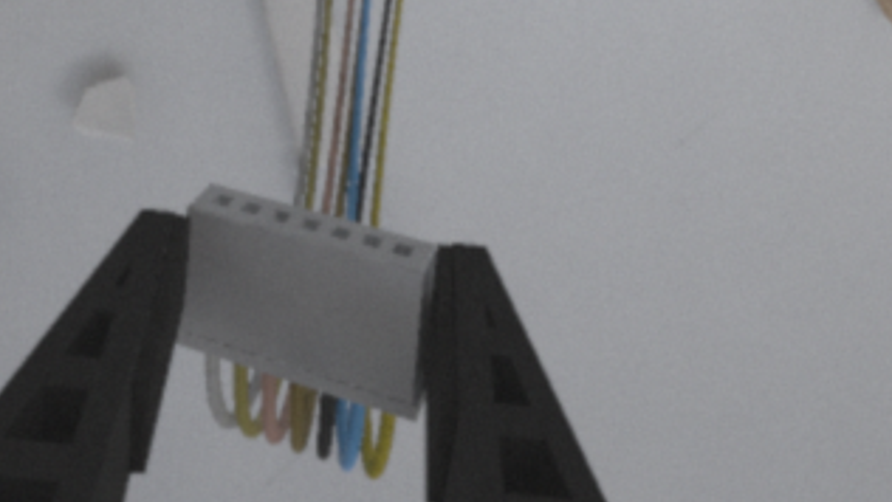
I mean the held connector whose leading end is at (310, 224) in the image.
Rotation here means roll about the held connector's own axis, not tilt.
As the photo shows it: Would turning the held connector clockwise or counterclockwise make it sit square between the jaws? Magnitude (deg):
counterclockwise, 18°
